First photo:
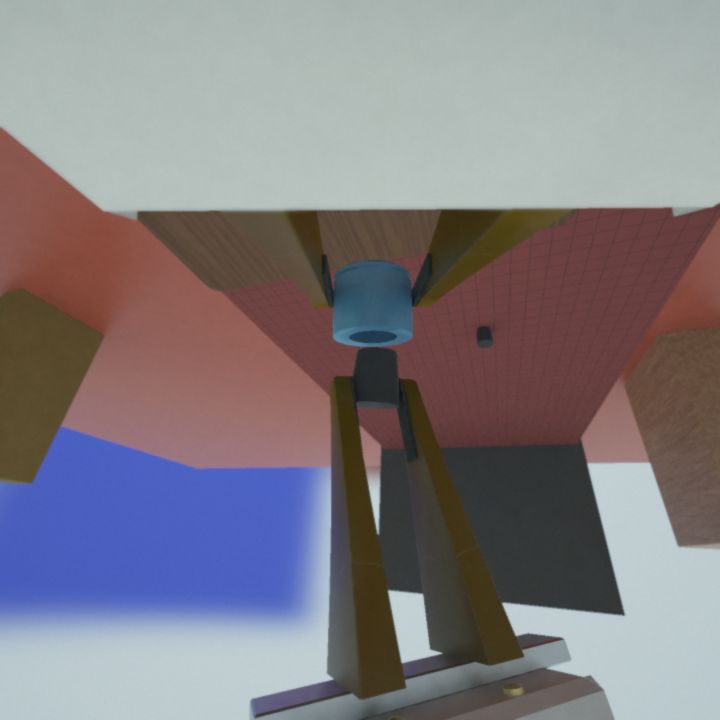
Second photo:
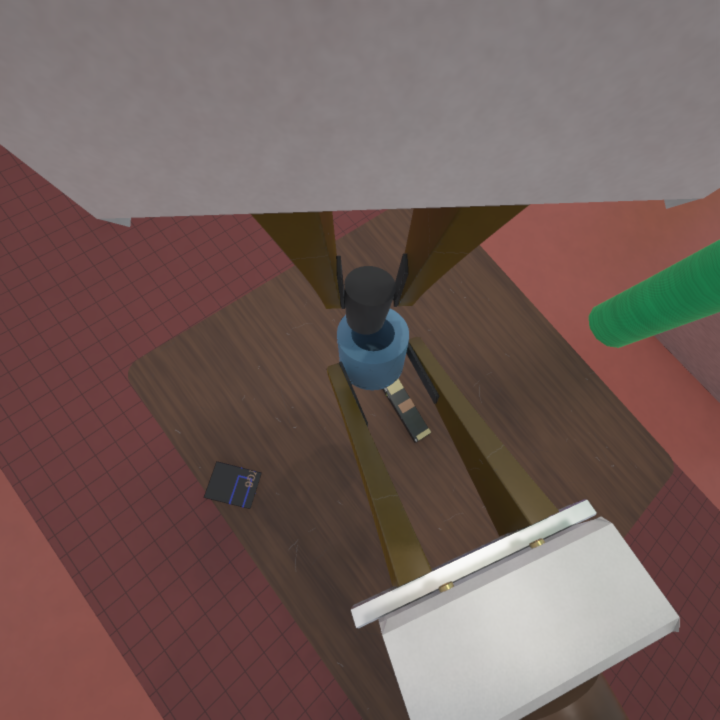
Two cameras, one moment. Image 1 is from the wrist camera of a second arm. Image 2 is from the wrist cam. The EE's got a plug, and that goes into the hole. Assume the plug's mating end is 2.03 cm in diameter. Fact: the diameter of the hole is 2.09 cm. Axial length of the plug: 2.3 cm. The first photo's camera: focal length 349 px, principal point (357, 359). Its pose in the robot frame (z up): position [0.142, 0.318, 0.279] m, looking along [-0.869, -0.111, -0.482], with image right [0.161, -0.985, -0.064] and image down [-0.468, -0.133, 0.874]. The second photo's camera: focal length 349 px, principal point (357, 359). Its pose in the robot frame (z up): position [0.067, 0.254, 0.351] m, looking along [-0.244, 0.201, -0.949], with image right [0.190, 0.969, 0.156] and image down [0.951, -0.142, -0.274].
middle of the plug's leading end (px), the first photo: (376, 353)
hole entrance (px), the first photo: (372, 337)
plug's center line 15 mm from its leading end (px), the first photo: (375, 386)
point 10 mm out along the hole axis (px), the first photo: (373, 359)
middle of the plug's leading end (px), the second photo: (365, 318)
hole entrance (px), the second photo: (372, 332)
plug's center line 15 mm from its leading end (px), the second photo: (368, 298)
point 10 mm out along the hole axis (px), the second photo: (373, 320)
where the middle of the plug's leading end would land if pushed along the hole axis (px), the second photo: (365, 326)
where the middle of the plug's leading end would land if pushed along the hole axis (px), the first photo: (376, 340)

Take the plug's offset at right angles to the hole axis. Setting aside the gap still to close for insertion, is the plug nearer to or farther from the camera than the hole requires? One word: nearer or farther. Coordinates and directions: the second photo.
farther

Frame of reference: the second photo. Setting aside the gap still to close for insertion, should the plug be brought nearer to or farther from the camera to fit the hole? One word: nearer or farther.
nearer

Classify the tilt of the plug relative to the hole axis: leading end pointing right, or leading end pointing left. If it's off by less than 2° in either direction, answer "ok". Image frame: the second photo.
left

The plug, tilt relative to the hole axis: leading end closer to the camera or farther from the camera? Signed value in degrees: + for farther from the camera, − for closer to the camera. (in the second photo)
+2
